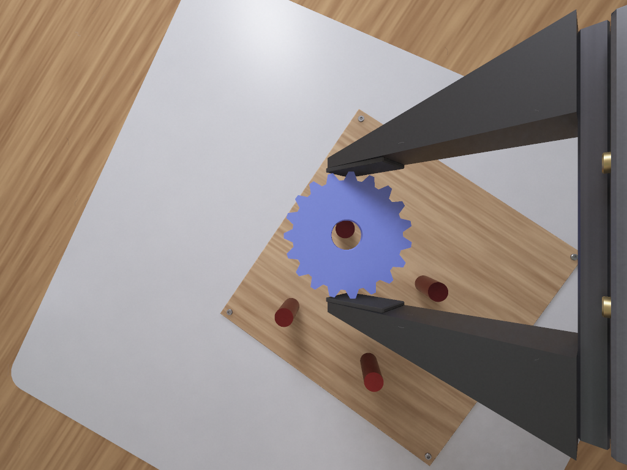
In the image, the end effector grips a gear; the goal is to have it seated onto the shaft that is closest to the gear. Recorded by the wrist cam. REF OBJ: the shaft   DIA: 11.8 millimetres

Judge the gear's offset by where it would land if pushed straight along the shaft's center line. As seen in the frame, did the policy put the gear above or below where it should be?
Below
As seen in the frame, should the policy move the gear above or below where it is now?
Above
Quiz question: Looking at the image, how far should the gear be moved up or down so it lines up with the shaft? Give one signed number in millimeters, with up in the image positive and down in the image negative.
+4.0 mm
